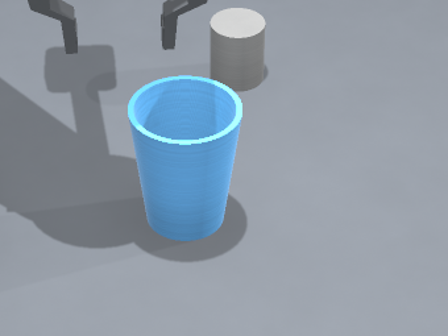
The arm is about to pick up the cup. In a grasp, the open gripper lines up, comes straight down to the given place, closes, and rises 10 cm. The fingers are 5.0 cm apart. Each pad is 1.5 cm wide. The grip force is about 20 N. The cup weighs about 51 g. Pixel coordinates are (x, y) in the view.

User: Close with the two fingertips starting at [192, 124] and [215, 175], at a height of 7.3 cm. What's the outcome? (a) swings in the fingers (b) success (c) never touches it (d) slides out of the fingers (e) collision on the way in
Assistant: b
